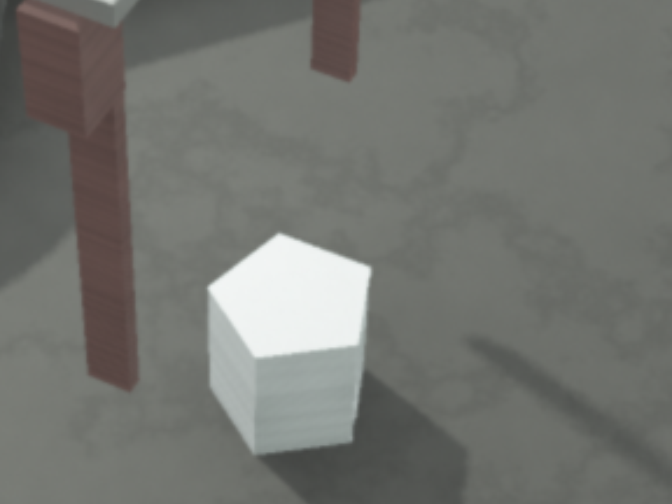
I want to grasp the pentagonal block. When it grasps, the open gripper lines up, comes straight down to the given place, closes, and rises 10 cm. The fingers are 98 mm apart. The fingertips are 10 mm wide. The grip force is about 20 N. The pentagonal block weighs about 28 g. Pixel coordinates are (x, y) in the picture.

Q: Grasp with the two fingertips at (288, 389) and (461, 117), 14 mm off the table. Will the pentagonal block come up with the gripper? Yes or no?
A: No
